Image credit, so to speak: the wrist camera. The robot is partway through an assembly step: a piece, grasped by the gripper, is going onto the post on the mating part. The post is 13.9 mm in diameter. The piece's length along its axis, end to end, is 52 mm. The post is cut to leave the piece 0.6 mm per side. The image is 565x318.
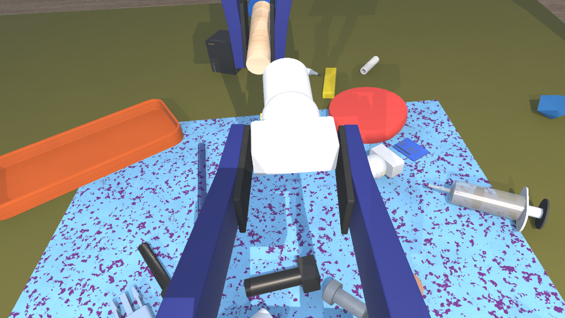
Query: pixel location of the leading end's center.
(285, 76)
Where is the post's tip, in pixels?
(258, 64)
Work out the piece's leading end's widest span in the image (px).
46 px
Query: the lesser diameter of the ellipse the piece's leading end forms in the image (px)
36 px
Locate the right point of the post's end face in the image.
(270, 65)
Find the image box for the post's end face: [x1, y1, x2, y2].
[246, 54, 270, 74]
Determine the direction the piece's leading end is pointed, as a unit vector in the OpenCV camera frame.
[-0.07, -0.79, 0.61]
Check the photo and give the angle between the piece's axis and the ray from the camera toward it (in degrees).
39.2°
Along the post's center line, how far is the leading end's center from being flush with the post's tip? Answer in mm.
28.8 mm
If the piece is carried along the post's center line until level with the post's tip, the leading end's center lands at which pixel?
(285, 43)
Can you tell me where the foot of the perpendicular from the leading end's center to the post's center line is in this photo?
(255, 98)
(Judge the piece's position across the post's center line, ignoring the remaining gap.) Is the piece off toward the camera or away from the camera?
toward the camera
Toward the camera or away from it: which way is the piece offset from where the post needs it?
Toward
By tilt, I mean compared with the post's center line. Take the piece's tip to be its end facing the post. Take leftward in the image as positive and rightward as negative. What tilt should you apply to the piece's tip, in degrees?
-4.5°
